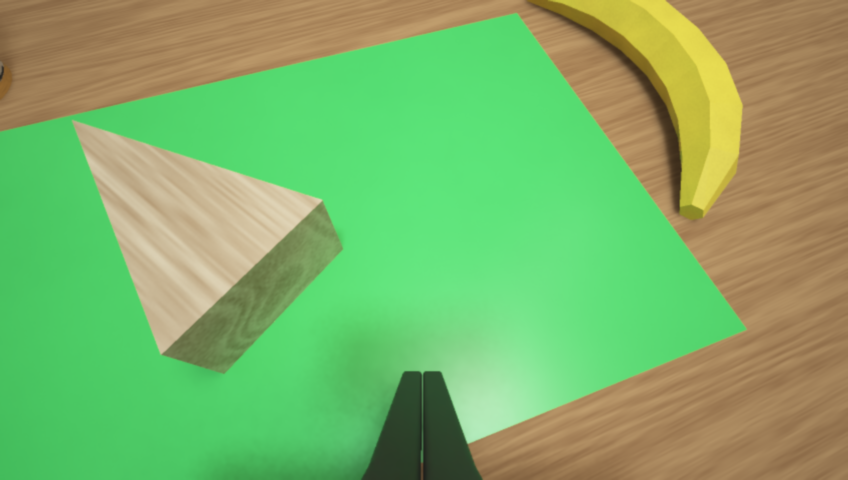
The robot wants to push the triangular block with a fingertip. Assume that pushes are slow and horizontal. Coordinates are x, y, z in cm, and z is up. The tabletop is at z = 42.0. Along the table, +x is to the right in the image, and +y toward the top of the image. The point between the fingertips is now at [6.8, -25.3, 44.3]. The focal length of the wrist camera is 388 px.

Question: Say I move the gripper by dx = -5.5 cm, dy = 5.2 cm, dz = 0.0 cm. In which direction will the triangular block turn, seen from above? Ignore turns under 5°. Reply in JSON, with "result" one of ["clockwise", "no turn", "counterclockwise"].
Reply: {"result": "counterclockwise"}

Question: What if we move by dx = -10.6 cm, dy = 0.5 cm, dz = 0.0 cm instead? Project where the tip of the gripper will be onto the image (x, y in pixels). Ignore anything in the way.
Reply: [98, 378]

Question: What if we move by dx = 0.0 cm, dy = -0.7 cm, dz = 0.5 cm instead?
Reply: [422, 415]
